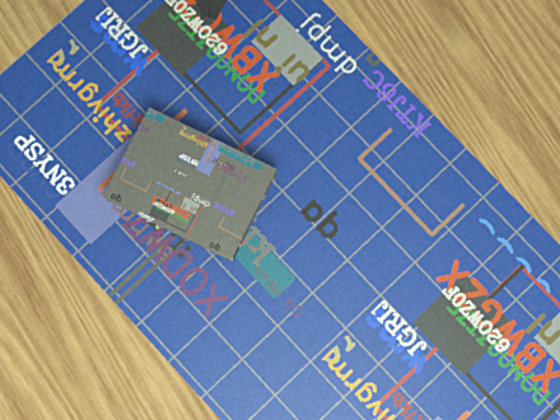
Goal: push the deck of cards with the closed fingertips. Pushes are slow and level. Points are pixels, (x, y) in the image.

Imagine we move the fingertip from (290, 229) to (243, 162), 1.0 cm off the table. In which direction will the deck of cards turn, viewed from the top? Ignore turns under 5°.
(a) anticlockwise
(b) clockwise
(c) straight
a
